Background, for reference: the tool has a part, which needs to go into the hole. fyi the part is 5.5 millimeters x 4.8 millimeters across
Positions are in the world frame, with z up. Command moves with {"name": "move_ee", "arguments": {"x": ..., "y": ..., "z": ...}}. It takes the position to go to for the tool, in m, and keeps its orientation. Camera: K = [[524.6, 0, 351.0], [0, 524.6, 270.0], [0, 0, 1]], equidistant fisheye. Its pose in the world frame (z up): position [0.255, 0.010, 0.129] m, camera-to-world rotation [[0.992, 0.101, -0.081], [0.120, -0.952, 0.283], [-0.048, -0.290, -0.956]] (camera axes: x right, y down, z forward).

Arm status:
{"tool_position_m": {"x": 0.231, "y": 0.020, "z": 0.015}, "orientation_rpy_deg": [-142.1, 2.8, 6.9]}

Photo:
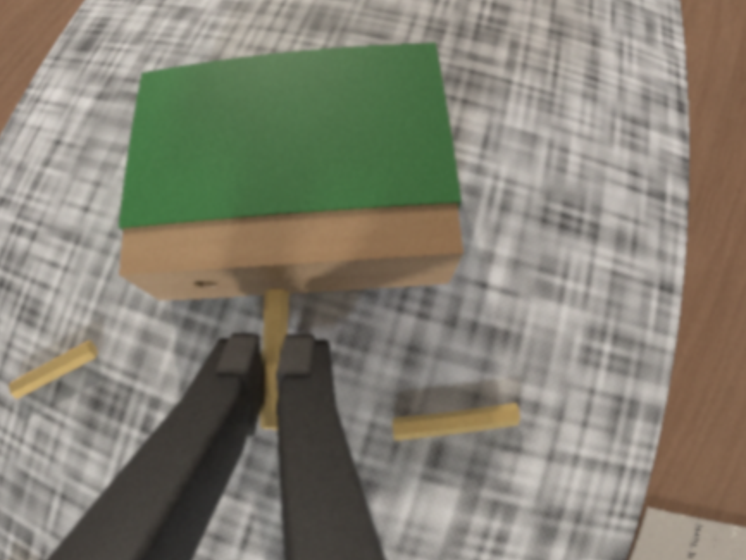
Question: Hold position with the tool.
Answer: {"name": "move_ee", "arguments": {"x": 0.231, "y": 0.020, "z": 0.015}}
